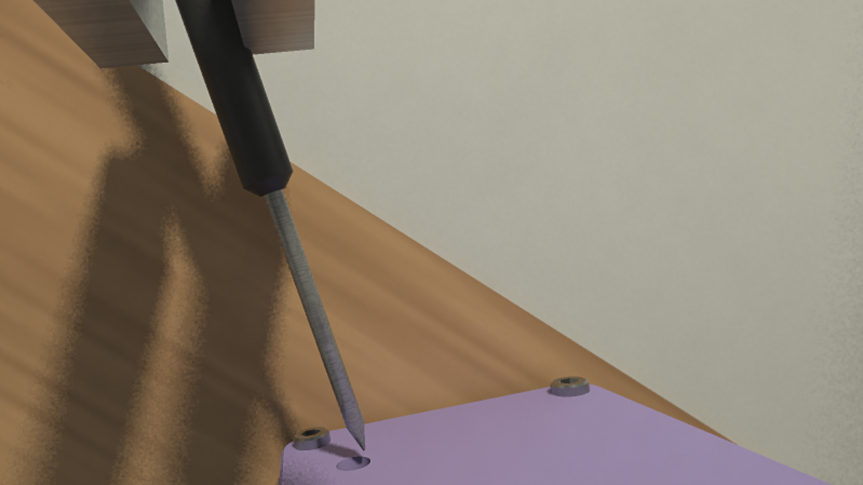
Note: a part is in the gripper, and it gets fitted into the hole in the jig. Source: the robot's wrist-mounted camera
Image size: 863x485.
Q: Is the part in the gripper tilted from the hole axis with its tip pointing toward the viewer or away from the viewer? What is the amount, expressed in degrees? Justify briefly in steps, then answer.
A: If it were straight, the part would be seen about 71° from end-on
It's seen about 65° from end-on
Its tail end leans 71 - 65 = 6° toward the viewer, so its tip points away from the viewer
=> 6° away
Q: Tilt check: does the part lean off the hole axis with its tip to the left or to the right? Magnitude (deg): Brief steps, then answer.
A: Tip at (364, 449)
50 mm back along its center line: (248, 122)
If it were straight, that would be at (303, 115)
The difference has a component of 54.5 px to the left
At about 7.07 px/mm, that's 54.5 / 7.07 = 7.7 mm
Its tail end leans asin(7.7 / 50) = 9° that way, so its tip points to the right
=> 9° right
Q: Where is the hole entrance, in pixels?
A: (353, 463)
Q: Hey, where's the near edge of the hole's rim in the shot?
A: (354, 470)
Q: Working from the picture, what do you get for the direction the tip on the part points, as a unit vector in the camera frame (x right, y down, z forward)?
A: [0.33, 0.94, 0.12]
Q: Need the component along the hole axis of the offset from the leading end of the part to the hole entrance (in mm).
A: 1.5
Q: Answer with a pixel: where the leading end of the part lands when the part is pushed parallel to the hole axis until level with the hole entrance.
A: (366, 460)
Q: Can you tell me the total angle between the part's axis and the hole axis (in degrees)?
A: 10
